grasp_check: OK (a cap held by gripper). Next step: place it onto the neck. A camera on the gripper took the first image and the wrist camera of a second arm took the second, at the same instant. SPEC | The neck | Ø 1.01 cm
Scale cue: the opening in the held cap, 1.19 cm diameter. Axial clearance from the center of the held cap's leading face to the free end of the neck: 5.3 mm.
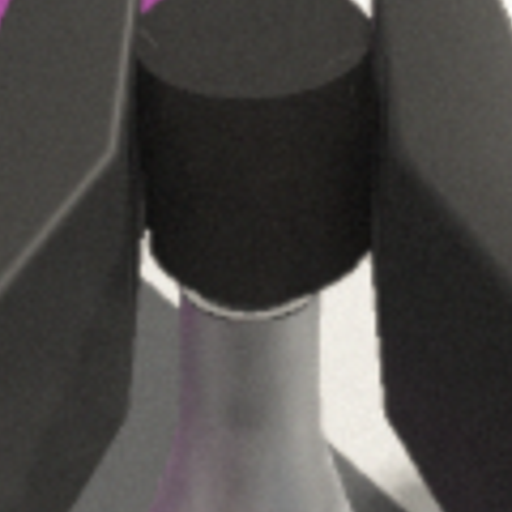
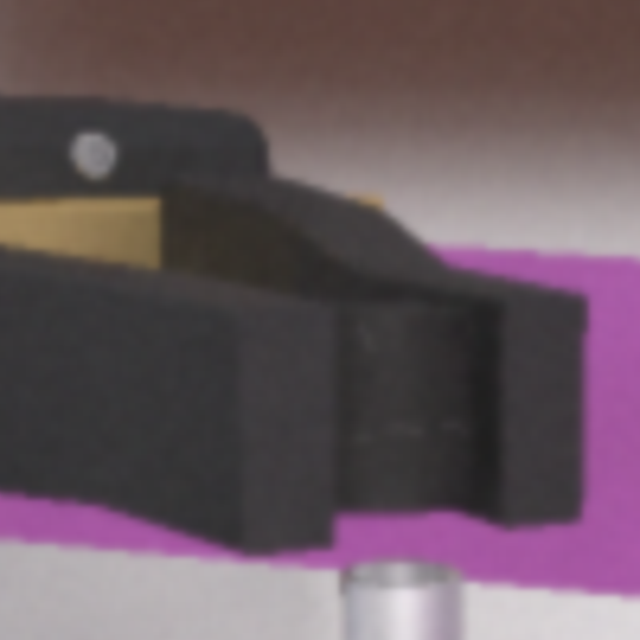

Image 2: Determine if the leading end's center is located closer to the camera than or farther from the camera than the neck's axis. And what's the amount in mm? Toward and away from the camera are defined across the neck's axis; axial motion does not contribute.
2.0 mm farther

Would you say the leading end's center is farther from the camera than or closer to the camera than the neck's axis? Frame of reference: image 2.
farther

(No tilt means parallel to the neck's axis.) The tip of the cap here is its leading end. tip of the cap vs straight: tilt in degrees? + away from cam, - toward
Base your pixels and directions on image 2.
-4°

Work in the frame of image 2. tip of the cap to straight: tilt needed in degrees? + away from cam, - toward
+4°

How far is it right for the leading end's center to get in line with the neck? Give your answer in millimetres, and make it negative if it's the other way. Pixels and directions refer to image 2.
1.9

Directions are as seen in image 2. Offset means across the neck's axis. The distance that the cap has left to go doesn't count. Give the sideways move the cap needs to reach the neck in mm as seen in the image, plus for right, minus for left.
+1.9 mm

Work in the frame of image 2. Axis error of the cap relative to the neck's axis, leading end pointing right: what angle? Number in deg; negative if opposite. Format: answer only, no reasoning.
0
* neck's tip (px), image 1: [249, 278]
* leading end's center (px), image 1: [260, 235]
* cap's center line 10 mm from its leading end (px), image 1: [255, 112]
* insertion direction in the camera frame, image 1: [0.00, 0.91, 0.41]
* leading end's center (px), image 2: [378, 504]
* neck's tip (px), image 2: [402, 572]
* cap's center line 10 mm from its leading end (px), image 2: [377, 383]
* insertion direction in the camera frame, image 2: [-0.03, 0.96, 0.26]
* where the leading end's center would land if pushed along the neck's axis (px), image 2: [378, 567]
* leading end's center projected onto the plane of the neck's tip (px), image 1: [260, 300]
